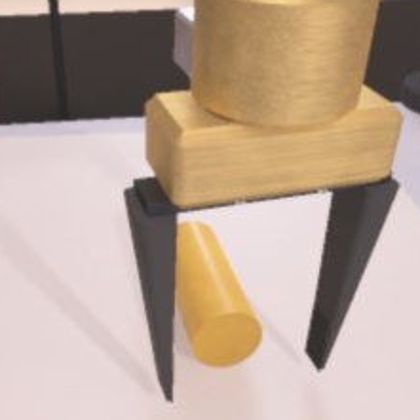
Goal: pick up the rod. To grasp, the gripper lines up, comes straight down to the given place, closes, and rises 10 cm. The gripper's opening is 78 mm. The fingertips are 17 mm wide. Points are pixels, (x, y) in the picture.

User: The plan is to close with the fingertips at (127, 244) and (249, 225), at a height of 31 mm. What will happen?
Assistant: It slips out of the fingers as they lift.
